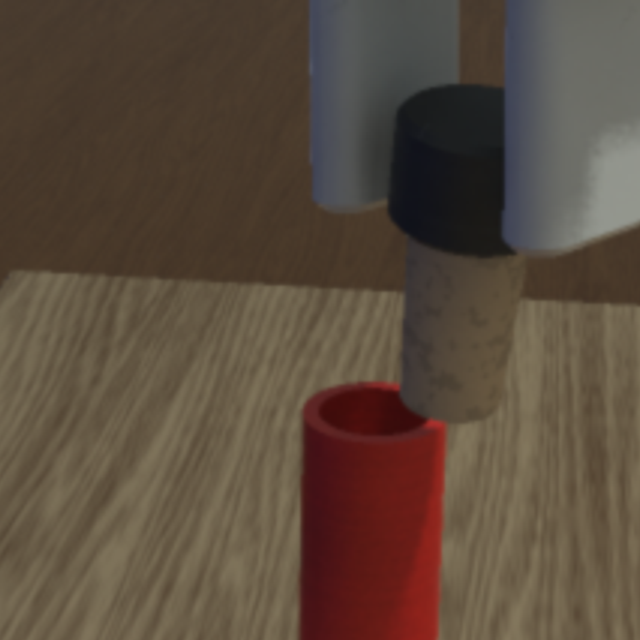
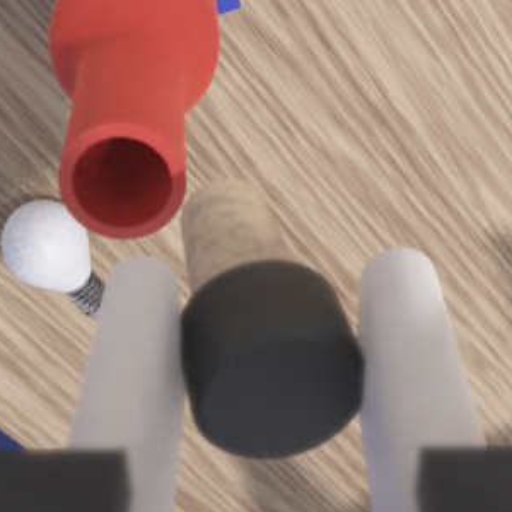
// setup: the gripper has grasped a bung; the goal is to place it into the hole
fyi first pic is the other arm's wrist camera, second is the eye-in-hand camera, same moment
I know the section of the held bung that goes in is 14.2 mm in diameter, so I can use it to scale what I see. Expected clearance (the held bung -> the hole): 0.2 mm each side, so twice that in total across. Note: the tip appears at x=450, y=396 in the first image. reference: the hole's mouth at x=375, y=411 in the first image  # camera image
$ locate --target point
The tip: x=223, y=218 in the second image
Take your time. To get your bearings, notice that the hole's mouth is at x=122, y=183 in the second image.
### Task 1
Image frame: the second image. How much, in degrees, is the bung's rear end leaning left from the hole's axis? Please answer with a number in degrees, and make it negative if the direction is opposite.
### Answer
-7
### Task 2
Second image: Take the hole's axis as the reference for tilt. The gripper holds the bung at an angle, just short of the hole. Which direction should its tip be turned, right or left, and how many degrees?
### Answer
Right, 7 degrees
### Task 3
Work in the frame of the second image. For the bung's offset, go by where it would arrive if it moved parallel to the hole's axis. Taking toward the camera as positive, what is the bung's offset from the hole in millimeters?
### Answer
-1 mm
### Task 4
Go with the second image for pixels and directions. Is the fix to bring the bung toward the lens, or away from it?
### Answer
Toward the lens, 1 mm.
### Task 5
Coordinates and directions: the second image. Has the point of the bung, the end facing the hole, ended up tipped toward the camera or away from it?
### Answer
Toward the camera
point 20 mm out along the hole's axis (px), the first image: x=379, y=266
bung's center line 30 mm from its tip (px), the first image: x=476, y=175
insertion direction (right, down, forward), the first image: [-0.04, 0.95, 0.32]
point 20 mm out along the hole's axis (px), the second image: x=115, y=257
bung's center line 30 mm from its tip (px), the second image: x=267, y=356
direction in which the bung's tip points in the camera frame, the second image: [-0.13, -0.66, 0.74]
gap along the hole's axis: 7 mm
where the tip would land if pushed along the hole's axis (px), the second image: x=221, y=192
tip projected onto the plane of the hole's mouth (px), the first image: x=447, y=451
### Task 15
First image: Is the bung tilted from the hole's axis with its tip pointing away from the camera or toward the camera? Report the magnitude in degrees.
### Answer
away, 7°
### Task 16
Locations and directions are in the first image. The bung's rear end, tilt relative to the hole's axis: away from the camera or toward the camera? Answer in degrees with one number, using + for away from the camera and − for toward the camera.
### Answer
-7
